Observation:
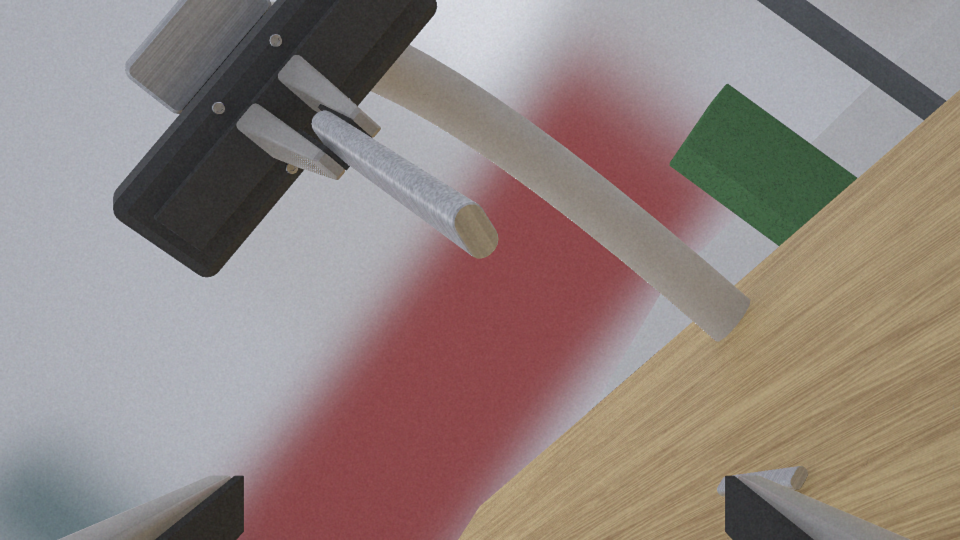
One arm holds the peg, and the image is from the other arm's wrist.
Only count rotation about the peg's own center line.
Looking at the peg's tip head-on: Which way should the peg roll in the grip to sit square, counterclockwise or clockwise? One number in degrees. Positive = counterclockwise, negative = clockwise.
+13
